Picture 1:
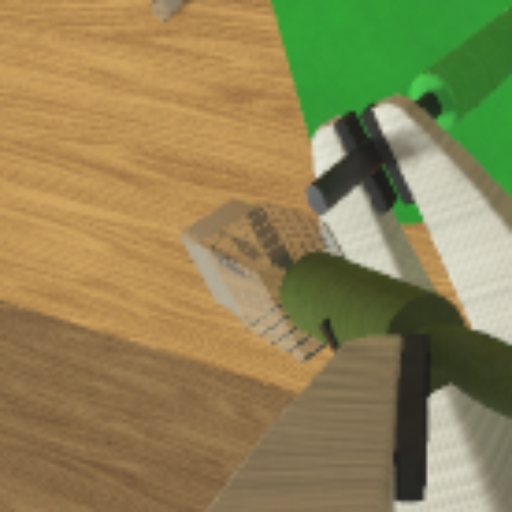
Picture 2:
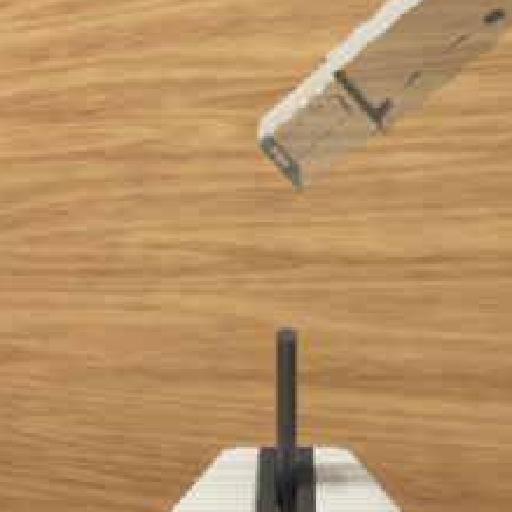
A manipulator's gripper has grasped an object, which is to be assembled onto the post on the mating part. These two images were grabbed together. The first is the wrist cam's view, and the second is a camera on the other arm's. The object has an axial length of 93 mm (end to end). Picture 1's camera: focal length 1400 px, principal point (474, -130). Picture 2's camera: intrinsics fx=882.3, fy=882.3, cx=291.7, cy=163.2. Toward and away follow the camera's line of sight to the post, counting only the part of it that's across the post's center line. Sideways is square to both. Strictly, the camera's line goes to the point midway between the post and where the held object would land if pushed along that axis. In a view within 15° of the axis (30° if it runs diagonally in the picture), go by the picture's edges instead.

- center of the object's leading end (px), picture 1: (225, 250)
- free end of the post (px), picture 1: (315, 200)
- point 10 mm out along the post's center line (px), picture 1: (284, 225)
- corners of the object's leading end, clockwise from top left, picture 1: (177, 233), (234, 196), (272, 266), (217, 304)
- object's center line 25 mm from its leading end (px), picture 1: (285, 277)
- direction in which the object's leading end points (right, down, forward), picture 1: [-0.44, 0.11, 0.89]
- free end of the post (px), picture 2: (286, 335)
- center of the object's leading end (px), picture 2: (279, 156)
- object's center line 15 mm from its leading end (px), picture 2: (368, 82)
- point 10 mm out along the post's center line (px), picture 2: (286, 262)
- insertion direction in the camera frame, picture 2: [0.00, 0.98, 0.18]
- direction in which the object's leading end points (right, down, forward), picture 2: [-0.75, 0.63, 0.20]
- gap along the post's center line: 0.0236 m
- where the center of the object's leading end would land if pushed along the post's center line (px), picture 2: (280, 328)
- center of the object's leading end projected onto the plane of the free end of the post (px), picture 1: (304, 187)
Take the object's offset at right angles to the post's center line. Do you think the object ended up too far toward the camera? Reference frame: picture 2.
No
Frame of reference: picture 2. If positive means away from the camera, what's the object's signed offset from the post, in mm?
+2.4 mm
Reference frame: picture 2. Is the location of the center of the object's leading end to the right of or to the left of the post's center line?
left
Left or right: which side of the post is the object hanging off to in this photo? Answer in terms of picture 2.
left
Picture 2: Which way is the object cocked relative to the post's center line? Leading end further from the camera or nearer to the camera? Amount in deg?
7° further
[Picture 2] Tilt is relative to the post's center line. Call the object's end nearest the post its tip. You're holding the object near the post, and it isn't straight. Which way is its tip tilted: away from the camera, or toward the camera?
away
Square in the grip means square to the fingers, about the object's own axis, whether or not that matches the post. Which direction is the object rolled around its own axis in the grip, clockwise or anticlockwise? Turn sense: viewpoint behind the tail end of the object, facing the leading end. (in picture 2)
anticlockwise
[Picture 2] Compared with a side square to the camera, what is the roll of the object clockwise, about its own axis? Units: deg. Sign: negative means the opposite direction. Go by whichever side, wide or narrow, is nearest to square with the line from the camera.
-13
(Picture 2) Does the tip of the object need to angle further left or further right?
Further right
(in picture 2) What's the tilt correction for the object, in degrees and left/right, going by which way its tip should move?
49° right
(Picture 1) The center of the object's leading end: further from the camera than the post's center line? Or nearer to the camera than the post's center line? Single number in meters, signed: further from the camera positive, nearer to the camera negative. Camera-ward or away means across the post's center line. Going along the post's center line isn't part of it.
0.0002
